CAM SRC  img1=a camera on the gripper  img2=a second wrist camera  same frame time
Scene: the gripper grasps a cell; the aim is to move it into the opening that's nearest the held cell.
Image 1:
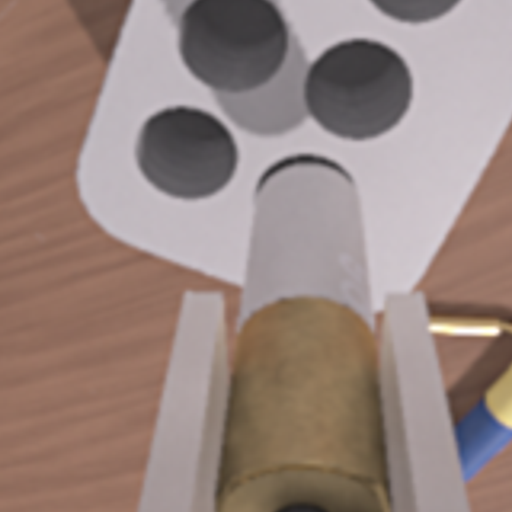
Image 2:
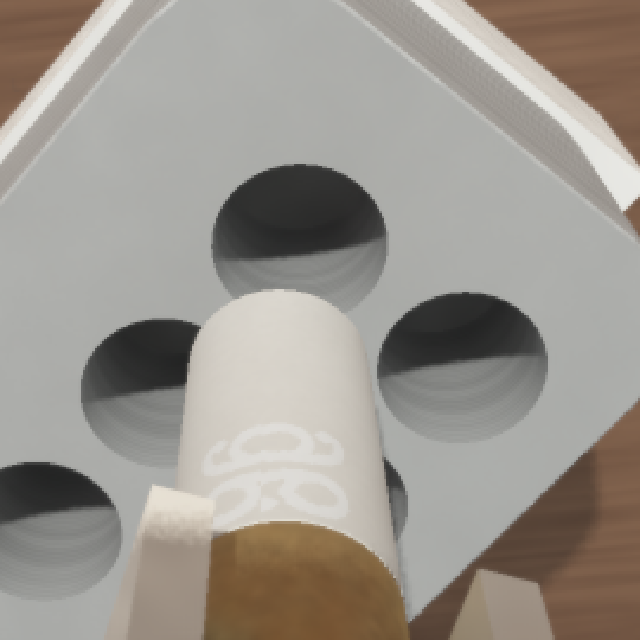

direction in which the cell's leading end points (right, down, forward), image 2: [-0.01, -0.30, 0.95]

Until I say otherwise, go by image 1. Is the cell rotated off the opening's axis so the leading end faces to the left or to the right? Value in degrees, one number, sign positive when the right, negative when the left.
1
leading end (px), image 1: (308, 210)
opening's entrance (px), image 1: (306, 199)
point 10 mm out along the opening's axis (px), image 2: (301, 299)
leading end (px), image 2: (278, 368)
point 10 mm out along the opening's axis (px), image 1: (305, 235)
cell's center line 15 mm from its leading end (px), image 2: (280, 482)
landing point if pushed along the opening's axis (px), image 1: (308, 168)
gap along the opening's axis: 12.0 mm

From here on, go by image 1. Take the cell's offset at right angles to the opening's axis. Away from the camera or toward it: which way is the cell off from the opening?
toward
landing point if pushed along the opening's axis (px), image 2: (278, 297)
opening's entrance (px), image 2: (299, 246)
